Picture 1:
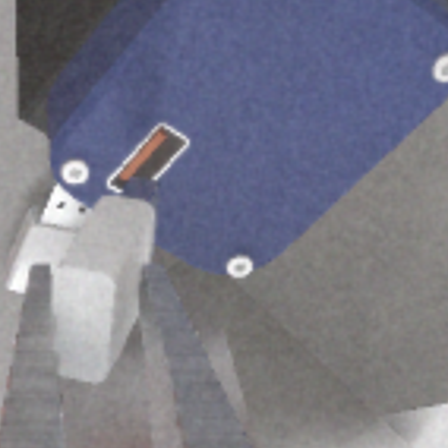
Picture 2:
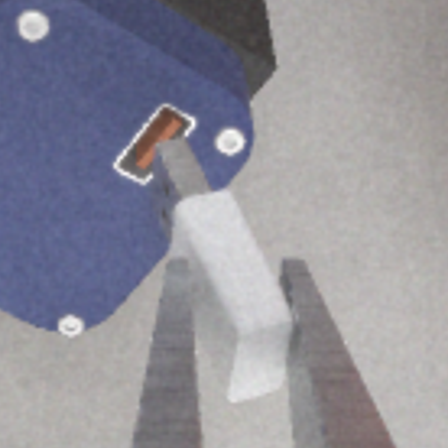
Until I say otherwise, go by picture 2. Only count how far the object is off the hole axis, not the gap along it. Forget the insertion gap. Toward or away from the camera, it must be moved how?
Away from the camera

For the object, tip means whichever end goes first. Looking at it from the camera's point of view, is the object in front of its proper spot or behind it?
front

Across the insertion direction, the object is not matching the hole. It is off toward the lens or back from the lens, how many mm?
Toward the lens, 2 mm.

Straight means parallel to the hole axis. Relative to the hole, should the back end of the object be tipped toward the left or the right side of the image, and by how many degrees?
Toward the left side, 18.4 degrees

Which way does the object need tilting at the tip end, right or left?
Right

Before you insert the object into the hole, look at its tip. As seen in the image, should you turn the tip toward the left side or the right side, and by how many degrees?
The right side, 18.4 degrees

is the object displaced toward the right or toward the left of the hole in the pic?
toward the right

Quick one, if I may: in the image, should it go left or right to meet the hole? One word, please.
left

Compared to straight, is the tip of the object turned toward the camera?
Yes

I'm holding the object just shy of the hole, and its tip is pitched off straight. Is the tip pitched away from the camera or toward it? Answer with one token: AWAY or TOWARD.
TOWARD

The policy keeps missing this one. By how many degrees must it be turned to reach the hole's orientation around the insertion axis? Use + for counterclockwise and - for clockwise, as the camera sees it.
-33.9°

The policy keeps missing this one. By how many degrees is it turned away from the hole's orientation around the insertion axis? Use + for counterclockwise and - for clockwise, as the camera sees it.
33.9°

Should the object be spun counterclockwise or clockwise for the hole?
Clockwise
